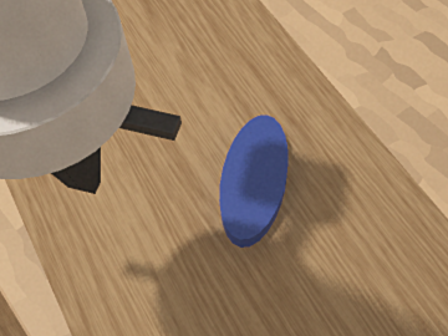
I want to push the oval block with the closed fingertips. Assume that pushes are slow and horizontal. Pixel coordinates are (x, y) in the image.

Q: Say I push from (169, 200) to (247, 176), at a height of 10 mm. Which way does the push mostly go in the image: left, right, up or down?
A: right

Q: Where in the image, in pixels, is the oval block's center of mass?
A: (254, 177)

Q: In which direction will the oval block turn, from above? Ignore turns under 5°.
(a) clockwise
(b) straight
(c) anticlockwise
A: b
